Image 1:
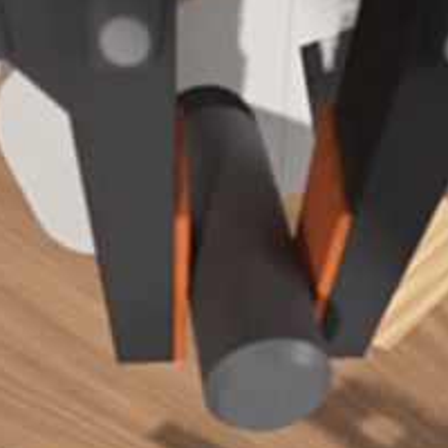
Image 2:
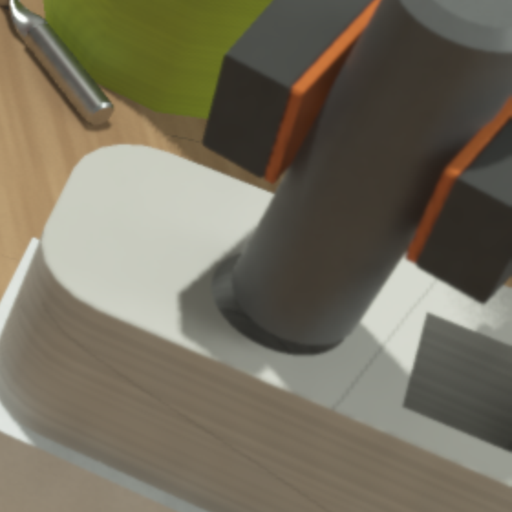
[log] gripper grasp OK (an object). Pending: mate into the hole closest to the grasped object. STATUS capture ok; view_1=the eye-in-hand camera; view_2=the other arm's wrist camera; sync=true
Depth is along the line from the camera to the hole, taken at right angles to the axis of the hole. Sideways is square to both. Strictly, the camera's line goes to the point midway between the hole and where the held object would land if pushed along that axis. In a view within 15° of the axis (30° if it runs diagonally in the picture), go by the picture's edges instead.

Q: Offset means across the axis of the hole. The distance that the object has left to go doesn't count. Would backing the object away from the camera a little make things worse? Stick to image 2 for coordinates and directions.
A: No

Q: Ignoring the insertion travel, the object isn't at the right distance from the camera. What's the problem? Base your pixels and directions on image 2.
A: It's too close to the camera.

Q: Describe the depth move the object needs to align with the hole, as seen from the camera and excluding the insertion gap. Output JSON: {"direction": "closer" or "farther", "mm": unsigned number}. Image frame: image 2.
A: {"direction": "farther", "mm": 1.0}

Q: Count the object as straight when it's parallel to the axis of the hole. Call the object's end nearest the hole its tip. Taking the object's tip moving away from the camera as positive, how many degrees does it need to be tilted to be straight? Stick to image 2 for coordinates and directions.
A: -3°

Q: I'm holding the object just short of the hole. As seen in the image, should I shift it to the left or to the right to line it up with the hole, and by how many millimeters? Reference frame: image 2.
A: To the left, 1.3 mm

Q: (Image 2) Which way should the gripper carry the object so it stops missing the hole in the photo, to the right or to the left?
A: It should carry it to the left.
